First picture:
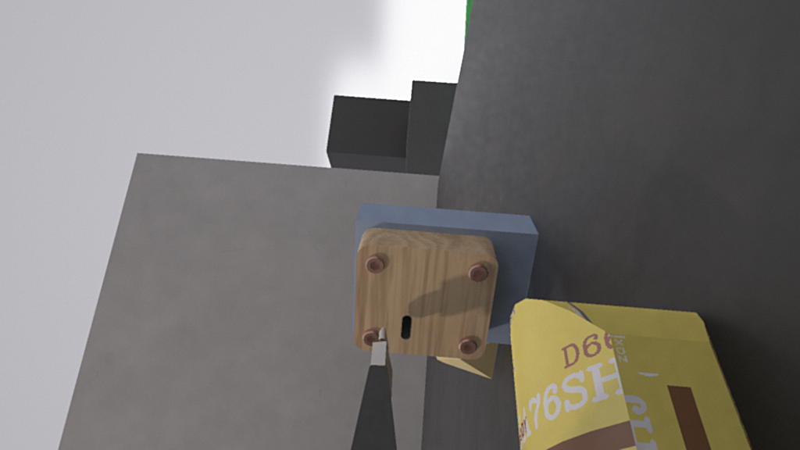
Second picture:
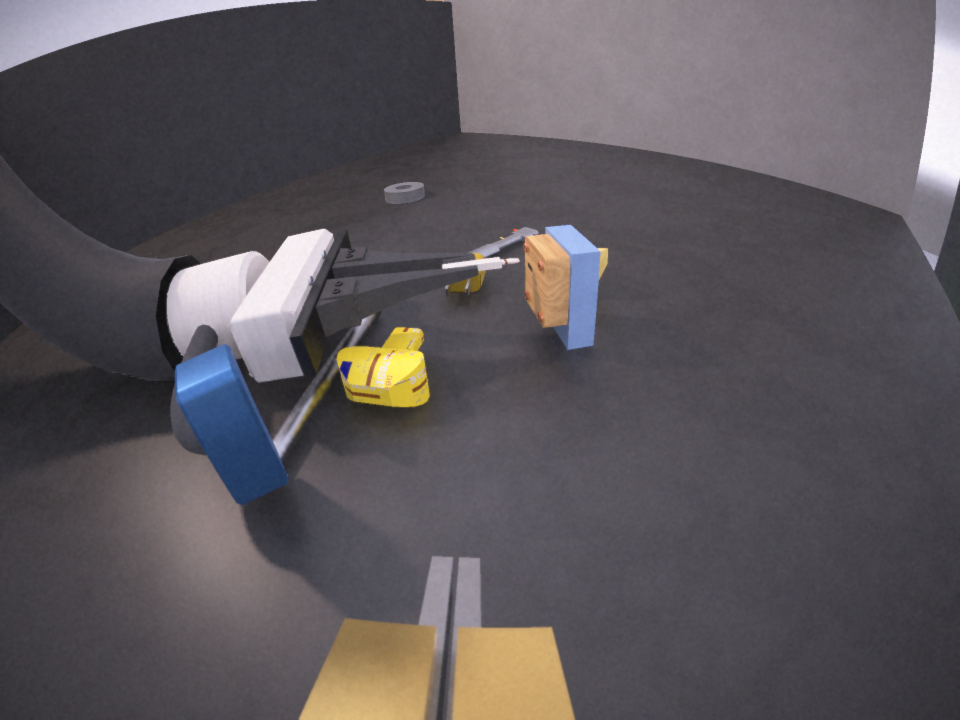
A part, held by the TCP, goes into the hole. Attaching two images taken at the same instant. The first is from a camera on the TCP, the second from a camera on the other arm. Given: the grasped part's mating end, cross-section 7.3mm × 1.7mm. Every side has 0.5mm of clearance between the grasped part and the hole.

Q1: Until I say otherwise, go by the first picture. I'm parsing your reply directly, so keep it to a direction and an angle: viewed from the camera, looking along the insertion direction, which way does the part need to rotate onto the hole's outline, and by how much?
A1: clockwise 12°
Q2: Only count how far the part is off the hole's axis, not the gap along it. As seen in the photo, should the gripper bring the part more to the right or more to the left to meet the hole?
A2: It should bring it more to the right.
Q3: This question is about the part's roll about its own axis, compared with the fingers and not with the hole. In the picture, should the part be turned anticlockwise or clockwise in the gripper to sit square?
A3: clockwise
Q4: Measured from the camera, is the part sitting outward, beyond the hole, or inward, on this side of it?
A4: Inward
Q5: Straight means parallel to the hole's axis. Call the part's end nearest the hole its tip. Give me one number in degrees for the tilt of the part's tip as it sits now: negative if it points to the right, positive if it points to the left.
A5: +2°
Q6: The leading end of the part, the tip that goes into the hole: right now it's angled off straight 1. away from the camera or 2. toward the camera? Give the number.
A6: 2
